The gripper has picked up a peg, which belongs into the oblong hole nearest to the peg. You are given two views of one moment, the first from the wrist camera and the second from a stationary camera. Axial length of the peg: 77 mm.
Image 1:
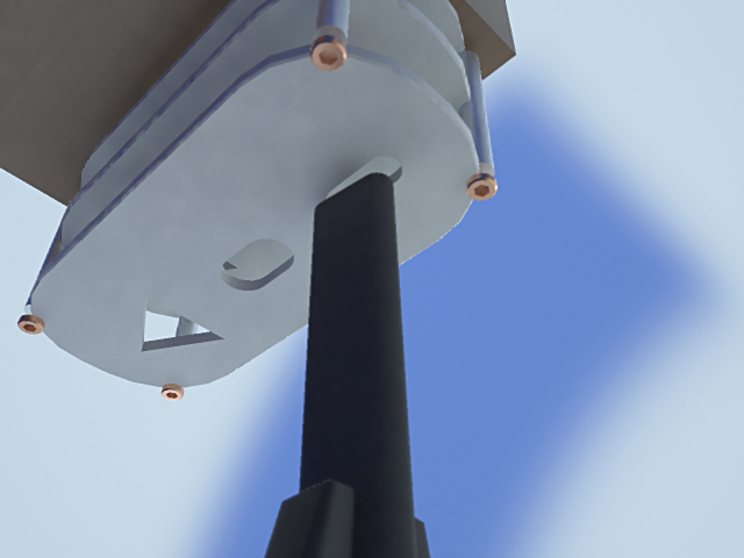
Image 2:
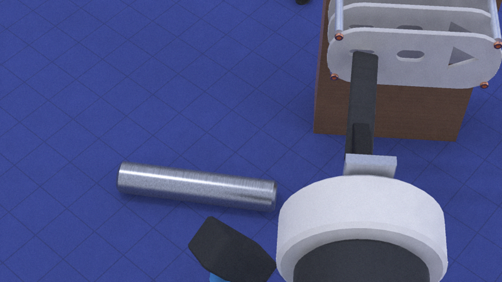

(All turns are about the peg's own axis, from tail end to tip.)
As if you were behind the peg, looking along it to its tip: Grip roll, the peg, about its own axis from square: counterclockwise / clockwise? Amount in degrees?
clockwise, 9°
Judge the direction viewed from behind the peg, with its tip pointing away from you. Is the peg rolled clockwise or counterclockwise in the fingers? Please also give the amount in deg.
clockwise, 9°
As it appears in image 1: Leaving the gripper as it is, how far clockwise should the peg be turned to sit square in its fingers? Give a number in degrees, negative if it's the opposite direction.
-9
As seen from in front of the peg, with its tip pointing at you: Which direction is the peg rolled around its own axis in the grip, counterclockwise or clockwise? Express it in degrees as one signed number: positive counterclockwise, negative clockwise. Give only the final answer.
9
